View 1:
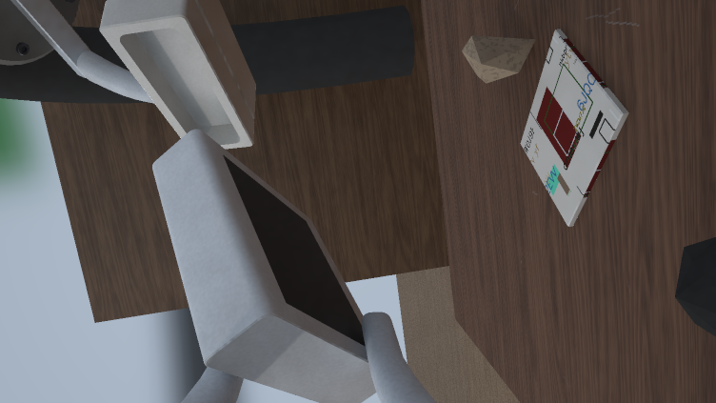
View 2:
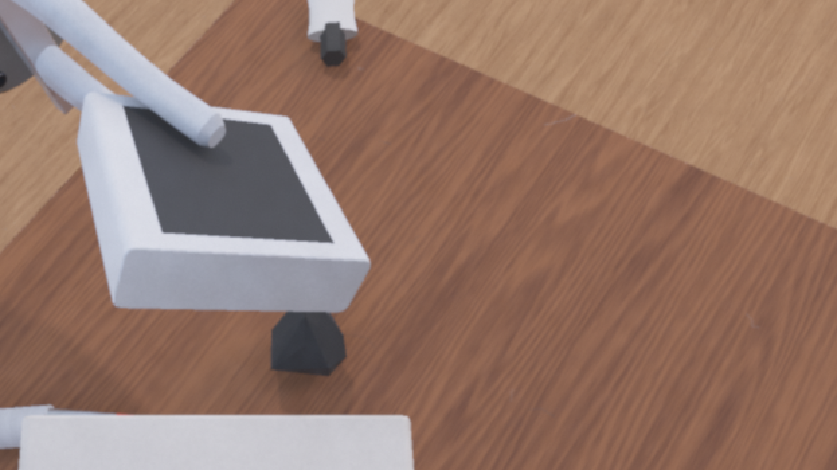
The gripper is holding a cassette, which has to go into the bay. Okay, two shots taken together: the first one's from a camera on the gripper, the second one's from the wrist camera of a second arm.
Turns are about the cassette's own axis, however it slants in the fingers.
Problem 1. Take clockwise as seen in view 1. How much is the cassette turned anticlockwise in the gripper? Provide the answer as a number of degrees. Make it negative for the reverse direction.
34
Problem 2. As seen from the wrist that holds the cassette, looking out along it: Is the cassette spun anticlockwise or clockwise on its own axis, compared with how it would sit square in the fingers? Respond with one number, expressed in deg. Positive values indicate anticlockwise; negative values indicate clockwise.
34
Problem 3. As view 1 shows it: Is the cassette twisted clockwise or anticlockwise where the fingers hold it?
anticlockwise
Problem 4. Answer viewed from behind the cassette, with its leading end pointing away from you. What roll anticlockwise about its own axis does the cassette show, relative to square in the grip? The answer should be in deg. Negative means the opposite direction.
34
